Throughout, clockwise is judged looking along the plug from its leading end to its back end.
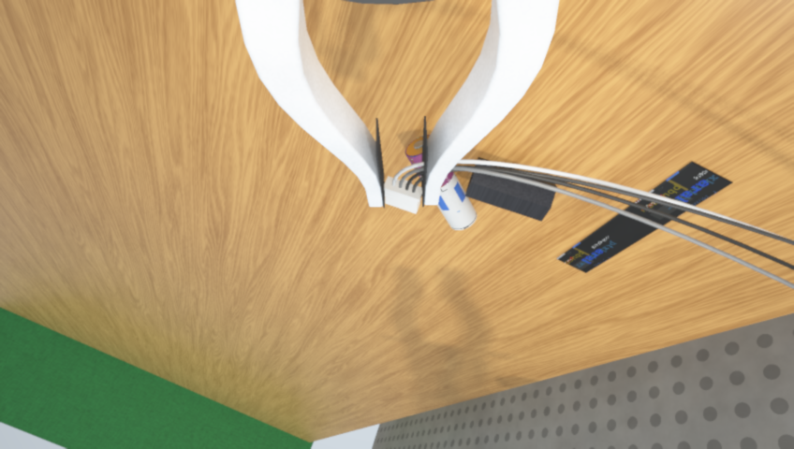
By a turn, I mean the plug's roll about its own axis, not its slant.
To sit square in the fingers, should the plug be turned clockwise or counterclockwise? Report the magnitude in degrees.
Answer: 22 deg clockwise
